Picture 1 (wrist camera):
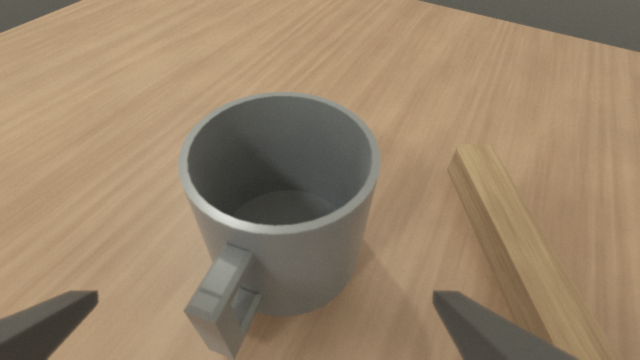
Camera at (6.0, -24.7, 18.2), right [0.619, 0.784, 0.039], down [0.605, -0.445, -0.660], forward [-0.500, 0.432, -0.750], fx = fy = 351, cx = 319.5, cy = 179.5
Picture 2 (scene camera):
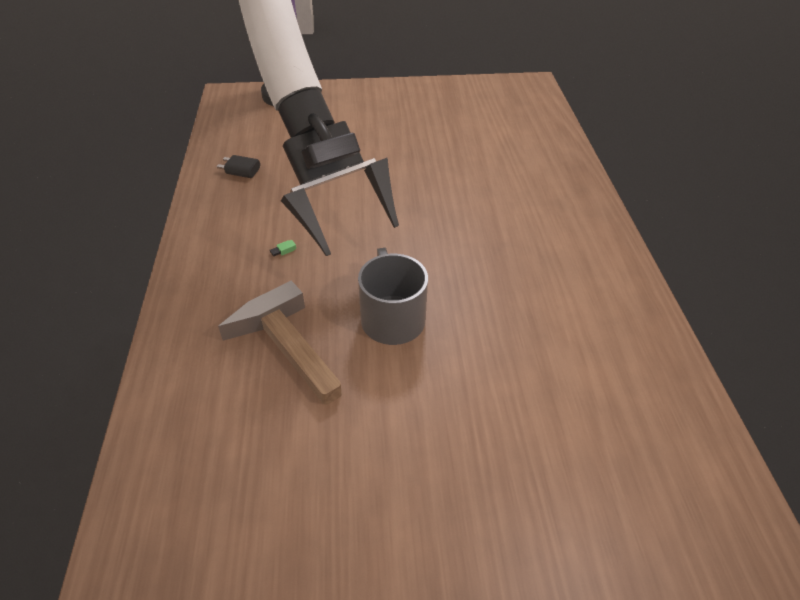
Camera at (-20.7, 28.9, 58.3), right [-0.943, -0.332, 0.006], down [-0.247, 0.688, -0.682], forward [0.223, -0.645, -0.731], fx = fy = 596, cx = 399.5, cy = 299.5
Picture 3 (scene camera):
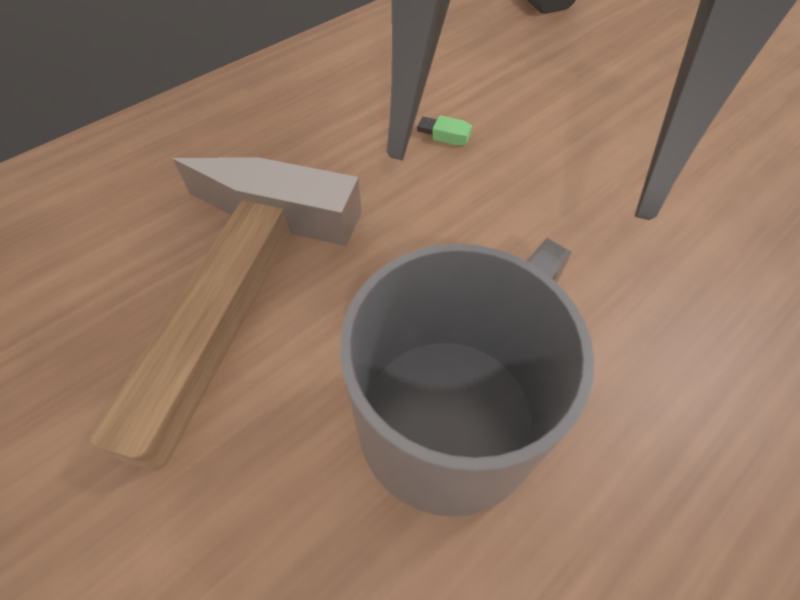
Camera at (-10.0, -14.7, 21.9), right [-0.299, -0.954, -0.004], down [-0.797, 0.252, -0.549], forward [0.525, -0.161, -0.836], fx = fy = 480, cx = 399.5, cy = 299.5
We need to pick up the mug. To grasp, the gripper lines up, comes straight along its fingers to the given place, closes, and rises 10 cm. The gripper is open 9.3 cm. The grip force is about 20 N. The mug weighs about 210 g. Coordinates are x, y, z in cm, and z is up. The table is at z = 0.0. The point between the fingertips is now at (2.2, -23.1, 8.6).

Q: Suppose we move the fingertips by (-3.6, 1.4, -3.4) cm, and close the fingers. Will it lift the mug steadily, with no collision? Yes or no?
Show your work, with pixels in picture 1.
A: Open fingertips: (142, 242) and (364, 243)
Their height above the table: 5.2 cm
Way in: clear.
The fingers overlap it by 2.2 cm from their tips.
Width at the pads: 5.5 cm
Once gripped, the pads press on it head-on.
Weight: about 210 g
Center of mass: (280, 221)
The pads can hold that.
Answer: Yes
